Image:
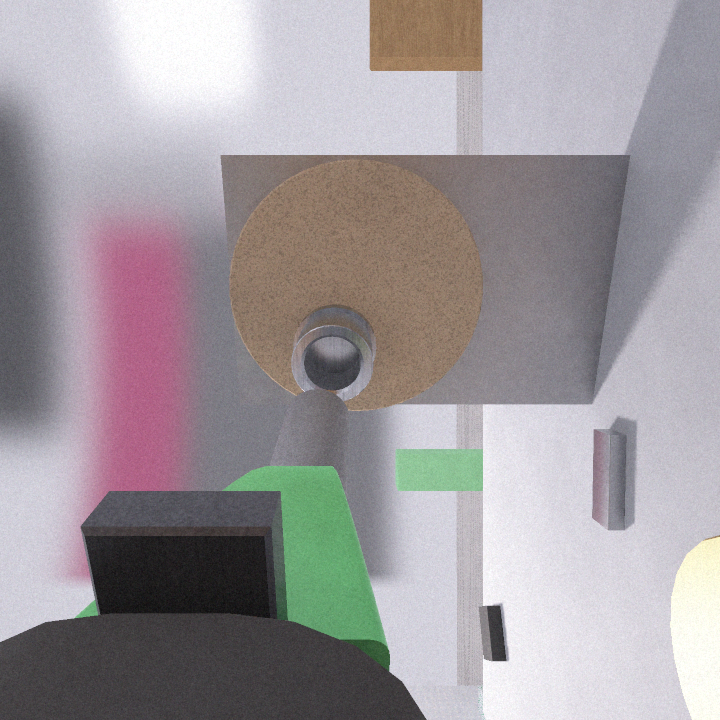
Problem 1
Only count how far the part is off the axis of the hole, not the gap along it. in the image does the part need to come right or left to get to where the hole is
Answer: right
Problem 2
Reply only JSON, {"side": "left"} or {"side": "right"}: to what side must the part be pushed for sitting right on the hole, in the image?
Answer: {"side": "right"}
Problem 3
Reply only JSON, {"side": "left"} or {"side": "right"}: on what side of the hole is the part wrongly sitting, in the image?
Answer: {"side": "left"}
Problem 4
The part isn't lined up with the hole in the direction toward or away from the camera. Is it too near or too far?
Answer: Too far
